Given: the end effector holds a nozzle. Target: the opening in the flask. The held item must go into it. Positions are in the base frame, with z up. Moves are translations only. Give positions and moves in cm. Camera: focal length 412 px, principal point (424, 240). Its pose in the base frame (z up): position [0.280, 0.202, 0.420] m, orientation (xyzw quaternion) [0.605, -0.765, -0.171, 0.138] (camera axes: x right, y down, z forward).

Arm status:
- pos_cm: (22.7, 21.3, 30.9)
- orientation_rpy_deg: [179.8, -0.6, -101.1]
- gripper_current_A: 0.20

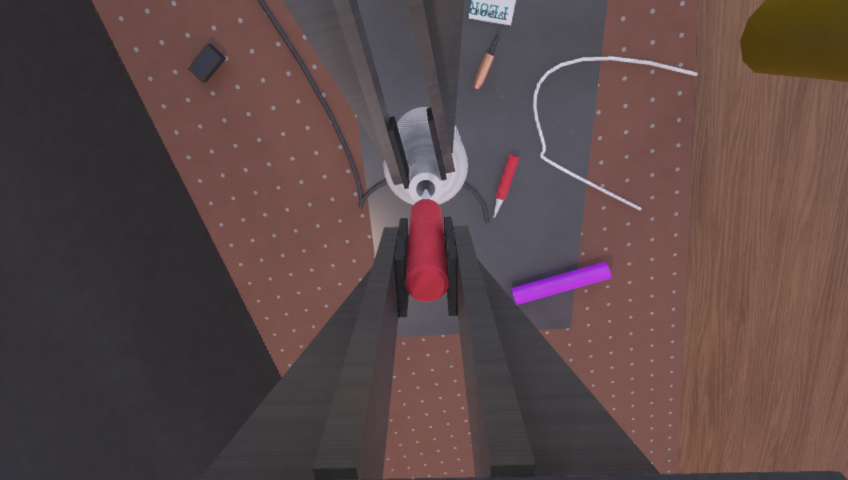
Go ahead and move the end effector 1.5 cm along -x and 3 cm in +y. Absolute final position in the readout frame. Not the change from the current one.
(21.2, 24.3, 30.9)
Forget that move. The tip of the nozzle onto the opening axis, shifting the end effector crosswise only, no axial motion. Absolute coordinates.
(22.7, 21.3, 30.9)
